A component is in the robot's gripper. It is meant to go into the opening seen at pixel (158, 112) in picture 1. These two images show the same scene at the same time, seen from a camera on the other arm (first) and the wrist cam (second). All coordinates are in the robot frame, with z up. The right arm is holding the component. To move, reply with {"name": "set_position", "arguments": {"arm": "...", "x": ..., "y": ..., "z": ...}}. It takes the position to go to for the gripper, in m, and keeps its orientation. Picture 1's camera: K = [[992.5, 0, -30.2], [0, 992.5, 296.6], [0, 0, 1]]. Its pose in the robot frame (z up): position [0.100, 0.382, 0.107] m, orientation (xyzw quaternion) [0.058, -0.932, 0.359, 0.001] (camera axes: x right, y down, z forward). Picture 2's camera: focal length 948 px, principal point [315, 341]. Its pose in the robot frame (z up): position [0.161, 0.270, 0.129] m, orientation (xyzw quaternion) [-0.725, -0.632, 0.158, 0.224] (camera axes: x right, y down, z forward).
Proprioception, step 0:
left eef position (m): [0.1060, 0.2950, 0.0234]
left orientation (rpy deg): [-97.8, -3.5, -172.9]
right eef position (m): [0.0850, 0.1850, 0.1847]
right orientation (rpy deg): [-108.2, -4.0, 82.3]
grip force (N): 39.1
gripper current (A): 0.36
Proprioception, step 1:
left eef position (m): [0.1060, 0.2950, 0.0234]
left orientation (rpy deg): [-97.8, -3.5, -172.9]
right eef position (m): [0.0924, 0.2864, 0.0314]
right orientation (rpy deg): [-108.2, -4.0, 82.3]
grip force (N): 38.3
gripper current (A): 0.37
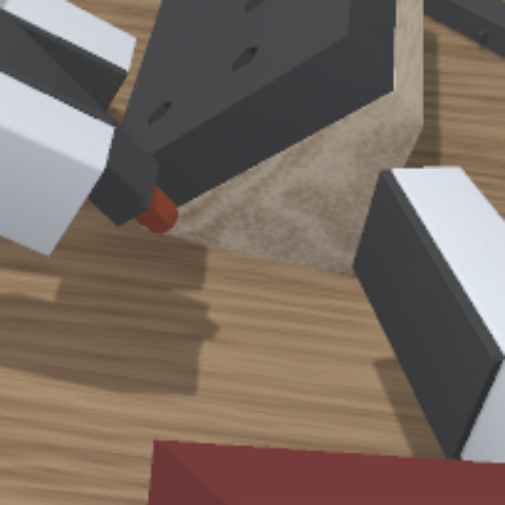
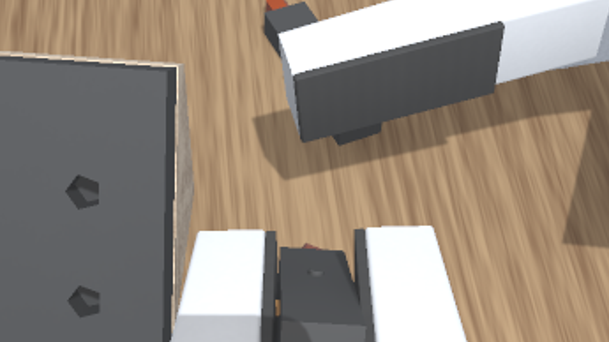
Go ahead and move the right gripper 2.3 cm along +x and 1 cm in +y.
{"name": "set_position", "arguments": {"arm": "right", "x": 0.1154, "y": 0.2964, "z": 0.0314}}
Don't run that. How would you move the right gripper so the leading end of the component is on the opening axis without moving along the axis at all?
{"name": "set_position", "arguments": {"arm": "right", "x": 0.0919, "y": 0.2538, "z": 0.0244}}
